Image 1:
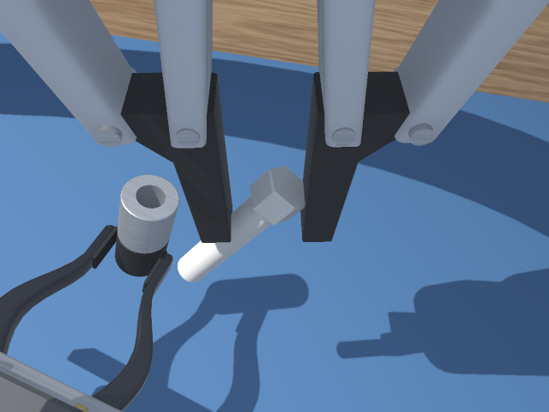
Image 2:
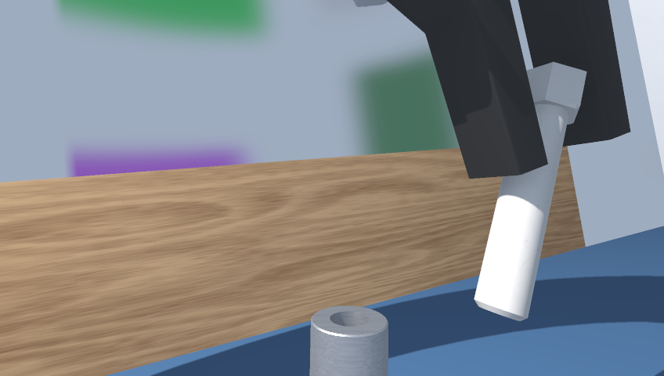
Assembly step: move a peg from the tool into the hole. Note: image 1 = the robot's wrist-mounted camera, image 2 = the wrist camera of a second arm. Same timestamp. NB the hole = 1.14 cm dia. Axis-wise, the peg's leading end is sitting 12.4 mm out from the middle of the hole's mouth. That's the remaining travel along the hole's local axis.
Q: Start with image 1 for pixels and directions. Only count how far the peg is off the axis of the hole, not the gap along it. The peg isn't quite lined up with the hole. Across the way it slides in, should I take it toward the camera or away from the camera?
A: away
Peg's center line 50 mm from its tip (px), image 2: (547, 91)
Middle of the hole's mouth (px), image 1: (150, 196)
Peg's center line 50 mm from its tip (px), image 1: (283, 192)
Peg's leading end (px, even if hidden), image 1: (189, 270)
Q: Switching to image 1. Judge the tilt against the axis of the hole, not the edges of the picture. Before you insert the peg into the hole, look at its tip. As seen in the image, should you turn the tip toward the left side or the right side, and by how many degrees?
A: The right side, 19 degrees
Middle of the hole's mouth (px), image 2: (349, 318)
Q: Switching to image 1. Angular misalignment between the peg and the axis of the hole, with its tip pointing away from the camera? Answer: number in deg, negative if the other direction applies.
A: -3
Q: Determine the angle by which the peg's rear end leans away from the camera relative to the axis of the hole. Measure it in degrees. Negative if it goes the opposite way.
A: +3
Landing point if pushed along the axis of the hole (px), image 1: (182, 286)
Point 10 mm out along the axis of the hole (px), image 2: (349, 283)
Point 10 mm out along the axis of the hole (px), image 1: (153, 180)
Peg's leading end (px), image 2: (498, 313)
